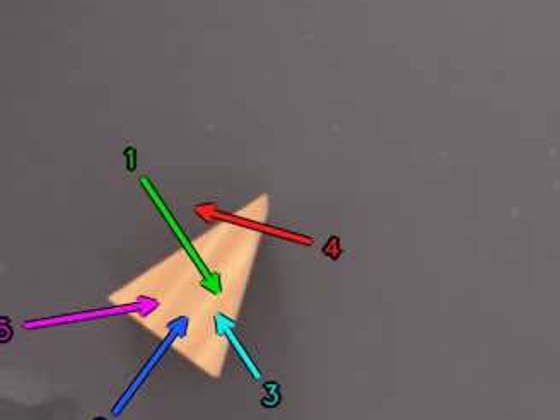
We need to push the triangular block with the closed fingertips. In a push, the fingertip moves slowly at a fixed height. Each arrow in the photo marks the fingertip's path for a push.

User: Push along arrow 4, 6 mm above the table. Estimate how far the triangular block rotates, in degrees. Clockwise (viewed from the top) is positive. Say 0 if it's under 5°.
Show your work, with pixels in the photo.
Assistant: The push goes from (309, 241) to (198, 209).
In the photo, it goes mostly left.
The center of mass is at (199, 293). Projected to the push's height, it's at (202, 296).
The push's line passes above the center of mass.
Pushing left, above the center of mass, turns it counterclockwise.
Answer: -51
